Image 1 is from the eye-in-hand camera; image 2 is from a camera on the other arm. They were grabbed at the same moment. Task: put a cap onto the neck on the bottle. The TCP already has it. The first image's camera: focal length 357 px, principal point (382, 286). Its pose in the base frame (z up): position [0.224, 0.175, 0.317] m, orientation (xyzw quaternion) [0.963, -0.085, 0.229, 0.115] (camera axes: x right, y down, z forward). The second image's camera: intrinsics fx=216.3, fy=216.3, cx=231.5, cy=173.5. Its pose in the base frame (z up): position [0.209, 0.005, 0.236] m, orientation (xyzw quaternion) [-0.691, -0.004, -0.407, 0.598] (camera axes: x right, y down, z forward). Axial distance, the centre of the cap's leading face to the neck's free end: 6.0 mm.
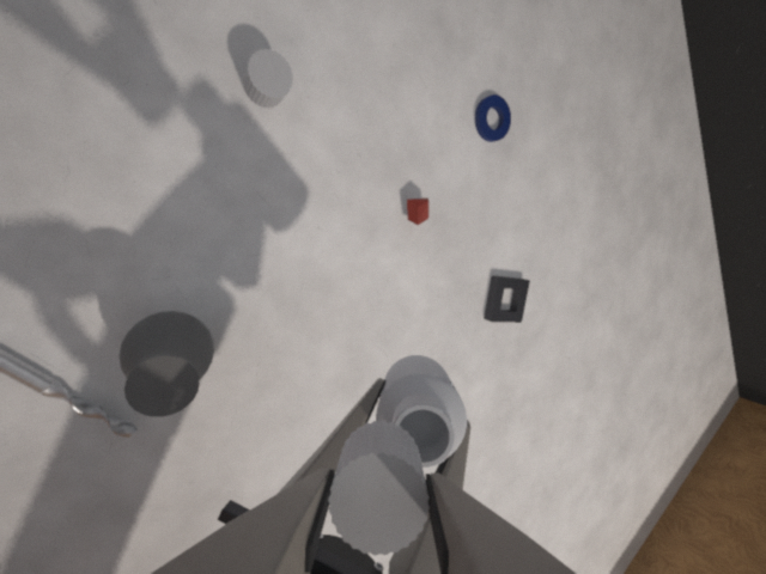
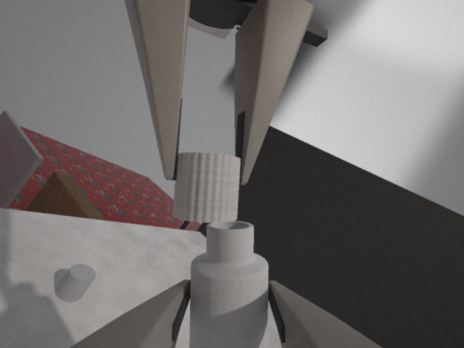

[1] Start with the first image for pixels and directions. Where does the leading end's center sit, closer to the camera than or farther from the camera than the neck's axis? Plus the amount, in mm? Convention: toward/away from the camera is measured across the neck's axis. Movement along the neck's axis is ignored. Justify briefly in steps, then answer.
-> The first image: leading end at (380, 460), neck at (423, 436)
The second image: leading end at (205, 216), neck at (230, 224)
Let g be the gap along the axis, d the offset away from the first image's camera, and s the offset to the right in the first image
s ≈ -15.1 mm
In the first image it looks 6.5 mm out along the axis: 0.35 g + 0.93 d + 0.14 s = 6.5
In the second image it looks 3.3 mm out along the axis: 0.98 g - 0.18 d + 0.08 s = 3.3
Solving: g = 5.9 mm, d = 7.0 mm
So: 7.0 mm farther
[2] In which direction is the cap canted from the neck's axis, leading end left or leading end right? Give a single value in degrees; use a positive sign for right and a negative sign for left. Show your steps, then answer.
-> Leading end at (380, 460)
20 mm back along its center line: (379, 491)
If it were straight, that would be at (375, 491)
The difference has a component of 3.5 px right
At about 3.38 px/mm, that's 3.5 / 3.38 = 1.0 mm
Its rear end leans asin(1.0 / 20) = 3° that way, so its leading end points left
So: -3
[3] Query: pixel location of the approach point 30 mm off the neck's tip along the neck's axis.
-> (428, 476)
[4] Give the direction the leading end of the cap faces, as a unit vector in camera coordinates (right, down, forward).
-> [0.01, 0.04, 1.00]
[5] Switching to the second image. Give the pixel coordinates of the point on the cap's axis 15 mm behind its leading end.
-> (207, 182)
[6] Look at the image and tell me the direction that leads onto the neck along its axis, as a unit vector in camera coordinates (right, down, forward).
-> [-0.01, 1.00, -0.03]
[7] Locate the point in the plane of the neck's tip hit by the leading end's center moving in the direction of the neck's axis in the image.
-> (205, 230)
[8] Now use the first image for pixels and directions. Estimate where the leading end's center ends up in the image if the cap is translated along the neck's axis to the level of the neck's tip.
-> (381, 453)
